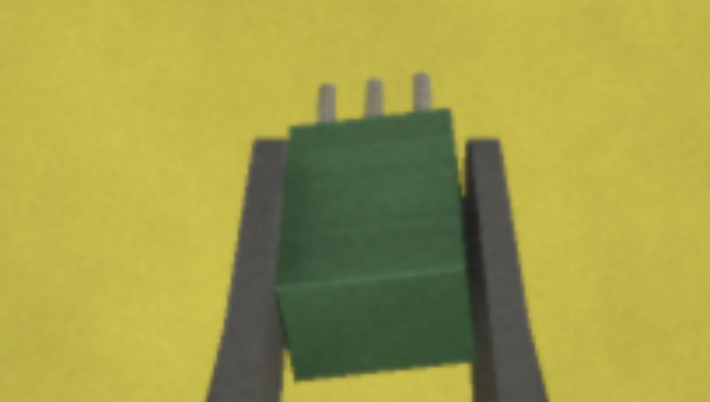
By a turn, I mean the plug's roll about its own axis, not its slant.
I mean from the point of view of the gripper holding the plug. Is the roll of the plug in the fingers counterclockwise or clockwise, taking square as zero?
Counterclockwise
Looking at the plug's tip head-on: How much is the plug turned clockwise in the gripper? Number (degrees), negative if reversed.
+7.7
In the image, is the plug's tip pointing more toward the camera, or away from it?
Away
